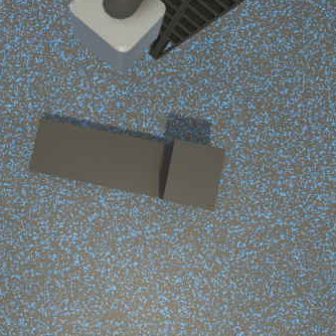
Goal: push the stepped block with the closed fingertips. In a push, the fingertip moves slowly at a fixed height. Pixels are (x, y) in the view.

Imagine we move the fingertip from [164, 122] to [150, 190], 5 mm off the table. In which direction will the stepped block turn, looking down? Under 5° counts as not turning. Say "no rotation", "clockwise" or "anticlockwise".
clockwise
